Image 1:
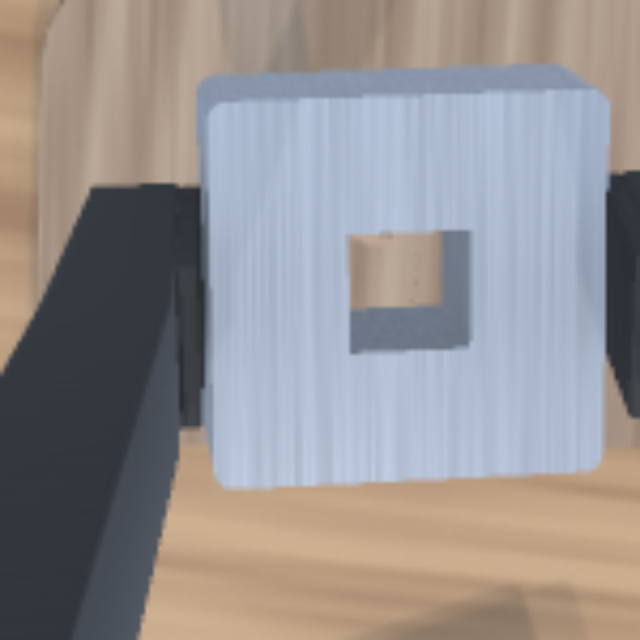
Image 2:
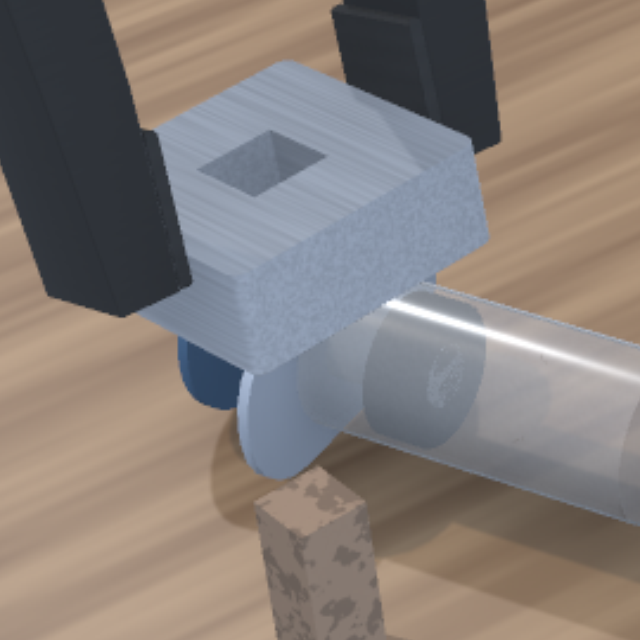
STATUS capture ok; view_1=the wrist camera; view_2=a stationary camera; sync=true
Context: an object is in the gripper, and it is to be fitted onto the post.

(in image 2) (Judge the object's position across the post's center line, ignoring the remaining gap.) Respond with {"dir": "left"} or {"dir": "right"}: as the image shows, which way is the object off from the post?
{"dir": "right"}
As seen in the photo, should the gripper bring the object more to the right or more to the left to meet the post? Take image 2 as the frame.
It should bring it more to the left.
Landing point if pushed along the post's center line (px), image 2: [320, 495]
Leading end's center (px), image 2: [284, 261]
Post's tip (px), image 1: [349, 201]
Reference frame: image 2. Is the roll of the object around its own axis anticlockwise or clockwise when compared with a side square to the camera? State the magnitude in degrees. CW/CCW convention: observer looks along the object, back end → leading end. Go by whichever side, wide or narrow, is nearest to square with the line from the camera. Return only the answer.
Anticlockwise, 32 deg
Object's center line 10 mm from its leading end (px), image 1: [407, 288]
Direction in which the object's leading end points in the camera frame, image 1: [-0.09, -0.20, 0.98]
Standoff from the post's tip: 28.8 mm
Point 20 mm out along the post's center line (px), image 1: [385, 234]
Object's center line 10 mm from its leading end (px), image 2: [264, 171]
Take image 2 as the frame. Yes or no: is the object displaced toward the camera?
No
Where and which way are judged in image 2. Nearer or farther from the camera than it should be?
farther
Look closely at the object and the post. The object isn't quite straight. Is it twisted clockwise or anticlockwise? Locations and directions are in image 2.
anticlockwise
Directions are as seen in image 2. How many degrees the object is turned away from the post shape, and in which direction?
3° counterclockwise
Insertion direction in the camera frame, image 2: [0.05, 0.80, 0.60]
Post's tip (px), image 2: [309, 501]
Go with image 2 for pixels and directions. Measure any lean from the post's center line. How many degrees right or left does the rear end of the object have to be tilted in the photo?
3° right.
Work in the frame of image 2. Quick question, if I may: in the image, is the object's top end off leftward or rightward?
It is off 3° leftward.
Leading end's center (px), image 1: [385, 252]
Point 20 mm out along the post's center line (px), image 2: [284, 341]
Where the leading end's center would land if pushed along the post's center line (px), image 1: [335, 201]
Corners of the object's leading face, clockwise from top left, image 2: [73, 283], [306, 153], [496, 239], [259, 380]
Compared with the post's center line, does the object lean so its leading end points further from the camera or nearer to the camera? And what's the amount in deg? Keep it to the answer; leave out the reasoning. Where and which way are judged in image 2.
Nearer, 5 deg
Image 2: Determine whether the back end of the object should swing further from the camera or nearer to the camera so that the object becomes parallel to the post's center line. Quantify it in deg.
Nearer, 5 deg
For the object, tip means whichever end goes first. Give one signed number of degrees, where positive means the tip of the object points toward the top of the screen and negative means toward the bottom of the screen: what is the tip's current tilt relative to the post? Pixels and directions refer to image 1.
6
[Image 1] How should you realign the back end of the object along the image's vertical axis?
Tilt it up
